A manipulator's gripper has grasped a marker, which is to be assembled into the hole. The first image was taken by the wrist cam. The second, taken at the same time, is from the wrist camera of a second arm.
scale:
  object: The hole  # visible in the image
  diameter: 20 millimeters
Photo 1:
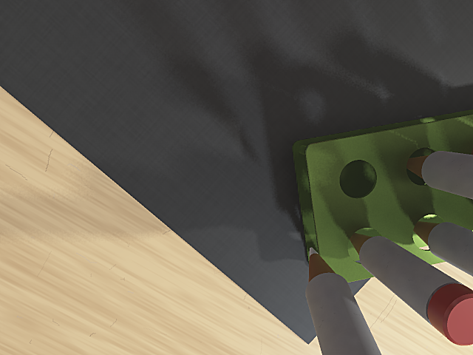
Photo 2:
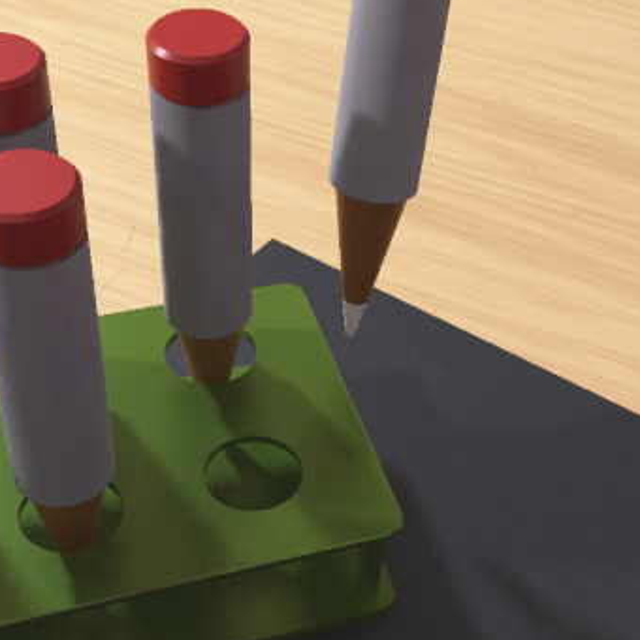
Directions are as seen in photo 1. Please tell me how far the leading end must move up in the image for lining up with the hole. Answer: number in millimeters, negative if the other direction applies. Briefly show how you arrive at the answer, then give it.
Leading end at [311, 249], hole at [358, 179]
Gap along the axis ≈ 2.9 mm
Pushed straight in, it lands at [309, 247]
Its miss has a component of 66.6 px down in the image
Scale that way ≈ 1.9 px/mm
Offset = 66.6 / 1.9 = 35.1 mm
Final answer: +35.1
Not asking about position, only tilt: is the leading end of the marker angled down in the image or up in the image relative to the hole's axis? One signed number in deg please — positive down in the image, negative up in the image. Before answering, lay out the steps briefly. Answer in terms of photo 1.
Leading end at [311, 249]
50 mm back along its center line: [334, 311]
If it were straight, that would be at [350, 291]
The difference has a component of 20.8 px down in the image
At about 2.44 px/mm, that's 20.8 / 2.44 = 8.5 mm
Its back end leans asin(8.5 / 50) = 10° that way, so its leading end points up in the image
Final answer: -10
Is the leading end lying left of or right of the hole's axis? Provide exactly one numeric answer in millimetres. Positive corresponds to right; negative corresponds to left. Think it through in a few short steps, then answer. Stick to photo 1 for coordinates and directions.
Leading end at [311, 249], hole at [358, 179]
Gap along the axis ≈ 2.9 mm
Pushed straight in, it lands at [309, 247]
Its miss has a component of 46.1 px left
Scale that way ≈ 1.88 px/mm
Offset = 46.1 / 1.88 = 24.5 mm
Final answer: -24.5
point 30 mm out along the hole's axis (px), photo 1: [387, 189]
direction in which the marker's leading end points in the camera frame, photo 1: [0.00, -0.32, 0.95]
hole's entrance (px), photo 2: [253, 472]
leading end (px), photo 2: [349, 334]
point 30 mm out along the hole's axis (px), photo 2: [251, 365]
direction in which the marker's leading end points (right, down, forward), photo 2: [-0.14, 0.84, 0.53]
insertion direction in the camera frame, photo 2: [-0.05, 0.73, 0.68]
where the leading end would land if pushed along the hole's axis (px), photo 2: [349, 343]
